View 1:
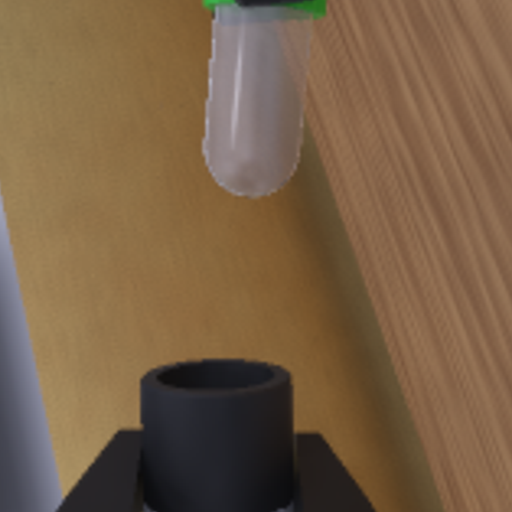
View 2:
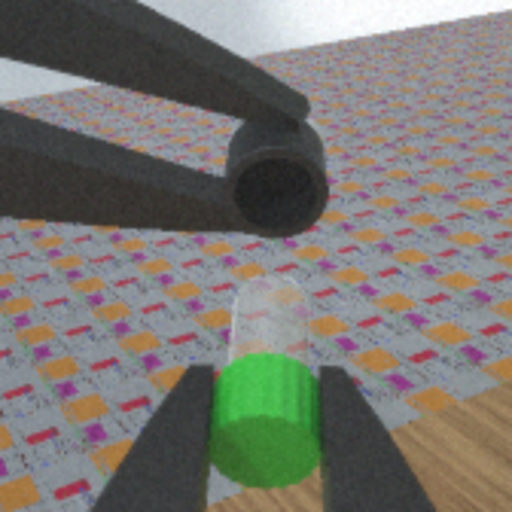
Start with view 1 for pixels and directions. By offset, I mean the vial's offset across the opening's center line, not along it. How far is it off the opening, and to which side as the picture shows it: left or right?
5.4 mm to the right

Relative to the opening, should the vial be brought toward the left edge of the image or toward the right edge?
It should be brought toward the left edge.

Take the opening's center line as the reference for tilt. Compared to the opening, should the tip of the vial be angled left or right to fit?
Right.

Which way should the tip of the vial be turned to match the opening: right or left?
Right
